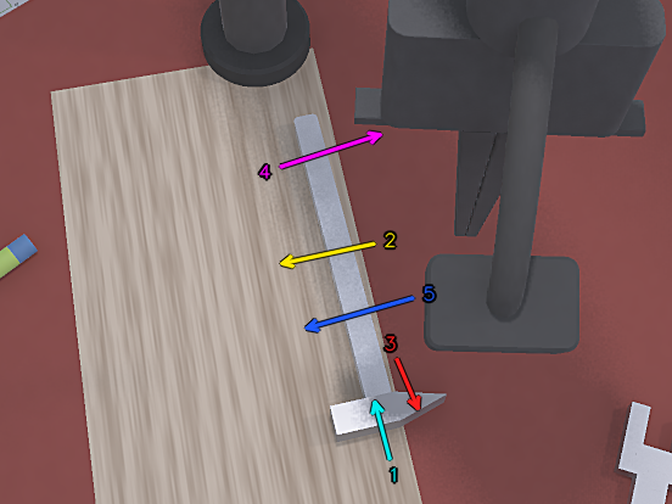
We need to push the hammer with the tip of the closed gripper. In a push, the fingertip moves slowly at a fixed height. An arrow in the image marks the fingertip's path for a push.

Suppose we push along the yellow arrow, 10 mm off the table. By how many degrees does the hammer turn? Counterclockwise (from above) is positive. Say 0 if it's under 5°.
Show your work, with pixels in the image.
The push goes from [373, 243] to [282, 263].
In the image, it goes mostly left.
The center of mass is at [371, 385].
The push's line passes above the center of mass.
Pushing left, above the center of mass, turns it counterclockwise.
Answer: 27
